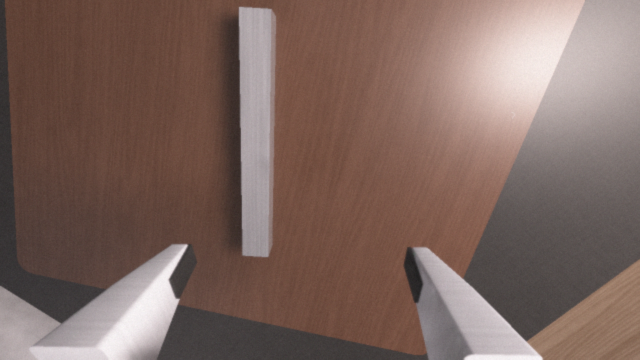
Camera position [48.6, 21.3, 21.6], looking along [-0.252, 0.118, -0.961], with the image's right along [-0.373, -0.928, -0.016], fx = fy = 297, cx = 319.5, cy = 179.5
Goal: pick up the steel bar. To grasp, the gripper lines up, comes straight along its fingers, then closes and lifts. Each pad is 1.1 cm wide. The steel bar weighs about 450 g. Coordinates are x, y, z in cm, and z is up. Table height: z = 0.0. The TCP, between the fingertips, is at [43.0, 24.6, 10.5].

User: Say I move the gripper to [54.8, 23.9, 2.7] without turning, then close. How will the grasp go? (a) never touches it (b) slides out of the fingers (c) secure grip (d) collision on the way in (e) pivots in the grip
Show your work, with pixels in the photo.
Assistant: Open fingertips: [165, 8] and [318, 8]
Their height above the table: 2.7 cm
Way in: clear.
Between the pads: nothing. They close 0.8 cm short of it.
Answer: a

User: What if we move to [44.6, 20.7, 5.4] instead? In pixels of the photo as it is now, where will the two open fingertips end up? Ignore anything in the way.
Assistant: [282, 159] and [441, 161]

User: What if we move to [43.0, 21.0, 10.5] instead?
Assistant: [273, 224] and [491, 227]

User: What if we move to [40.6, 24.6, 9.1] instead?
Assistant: [230, 279] and [412, 282]

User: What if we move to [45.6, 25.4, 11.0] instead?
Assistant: [141, 209] and [369, 212]

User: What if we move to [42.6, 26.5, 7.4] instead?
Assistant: [192, 240] and [358, 242]

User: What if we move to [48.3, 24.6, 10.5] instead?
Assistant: [127, 135] and [362, 137]

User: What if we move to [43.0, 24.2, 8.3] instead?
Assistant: [221, 226] and [401, 228]

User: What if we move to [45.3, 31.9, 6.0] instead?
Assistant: [99, 221] and [251, 223]
